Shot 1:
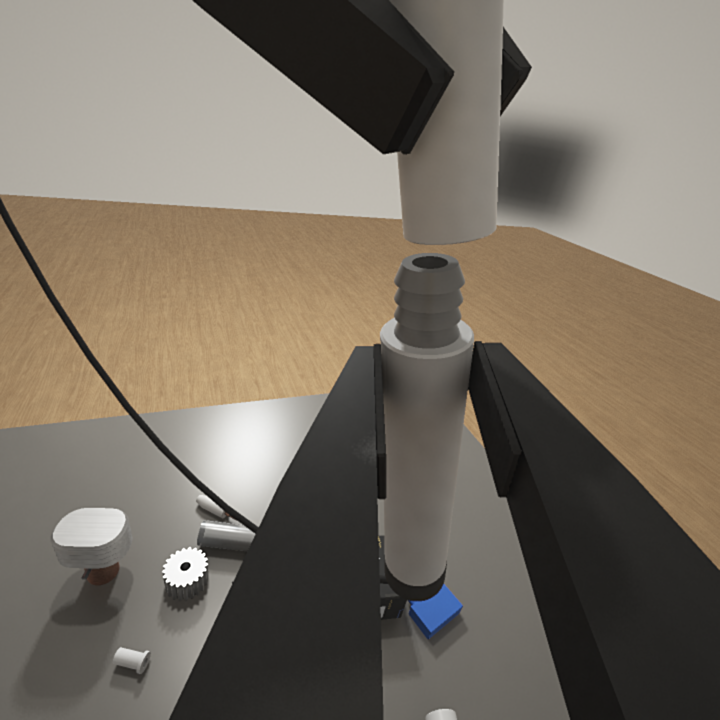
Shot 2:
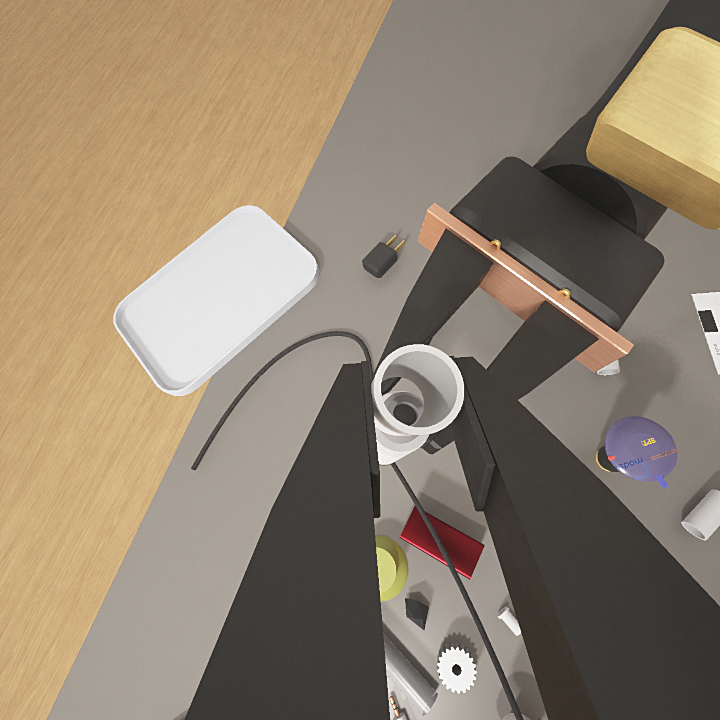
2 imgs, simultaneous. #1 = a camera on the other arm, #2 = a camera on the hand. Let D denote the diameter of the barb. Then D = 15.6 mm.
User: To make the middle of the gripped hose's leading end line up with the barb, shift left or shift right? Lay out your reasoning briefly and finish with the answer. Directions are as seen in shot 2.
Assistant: Leading end at (397, 403), barb at (405, 413)
Gap along the axis ≈ 6.1 mm
Pushed straight on, it lands at (395, 407)
Its miss has a component of 9.8 px left
Scale that way ≈ 3.2 px/mm
Offset = 9.8 / 3.2 = 3.1 mm
So: Right
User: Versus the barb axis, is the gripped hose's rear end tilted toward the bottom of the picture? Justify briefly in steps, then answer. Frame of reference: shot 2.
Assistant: Leading end at (397, 403)
30 mm back along its center line: (412, 393)
If it were straight, that would be at (409, 379)
The difference has a component of 13.2 px toward the bottom of the picture
At about 4.28 px/mm, that's 13.2 / 4.28 = 3.1 mm
Its rear end leans asin(3.1 / 30) = 6° that way, so its leading end points toward the top of the picture
So: Yes
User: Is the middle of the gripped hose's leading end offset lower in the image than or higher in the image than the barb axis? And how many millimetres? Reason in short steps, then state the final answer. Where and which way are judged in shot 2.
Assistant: Leading end at (397, 403), barb at (405, 413)
Gap along the axis ≈ 6.1 mm
Pushed straight on, it lands at (395, 407)
Its miss has a component of 6.6 px toward the top of the picture
Scale that way ≈ 3.18 px/mm
Offset = 6.6 / 3.18 = 2.1 mm
So: 2.1 mm higher
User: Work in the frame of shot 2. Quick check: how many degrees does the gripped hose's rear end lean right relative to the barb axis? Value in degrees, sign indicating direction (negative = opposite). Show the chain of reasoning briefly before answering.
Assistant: Leading end at (397, 403)
30 mm back along its center line: (412, 393)
If it were straight, that would be at (409, 379)
The difference has a component of 3.0 px right
At about 4.37 px/mm, that's 3.0 / 4.37 = 0.7 mm
Its rear end leans asin(0.7 / 30) = 1° that way, so its leading end points left
So: 1
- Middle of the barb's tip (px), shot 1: (429, 262)
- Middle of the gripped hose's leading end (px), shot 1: (448, 232)
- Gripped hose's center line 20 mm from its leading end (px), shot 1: (446, 123)
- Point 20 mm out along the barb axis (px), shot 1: (435, 160)
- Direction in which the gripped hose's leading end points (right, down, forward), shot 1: [0.13, 0.86, 0.49]
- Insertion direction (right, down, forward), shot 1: [0.05, 0.83, 0.55]
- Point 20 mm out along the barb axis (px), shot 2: (414, 401)
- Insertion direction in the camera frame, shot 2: [-0.01, 0.28, 0.96]
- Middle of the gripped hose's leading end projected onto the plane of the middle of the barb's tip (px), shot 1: (446, 260)
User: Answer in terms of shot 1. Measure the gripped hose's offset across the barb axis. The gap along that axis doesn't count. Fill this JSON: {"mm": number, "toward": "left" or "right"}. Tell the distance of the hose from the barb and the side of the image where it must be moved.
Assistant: {"mm": 3.5, "toward": "left"}
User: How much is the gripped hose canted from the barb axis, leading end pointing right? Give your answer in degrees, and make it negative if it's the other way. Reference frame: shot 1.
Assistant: 5
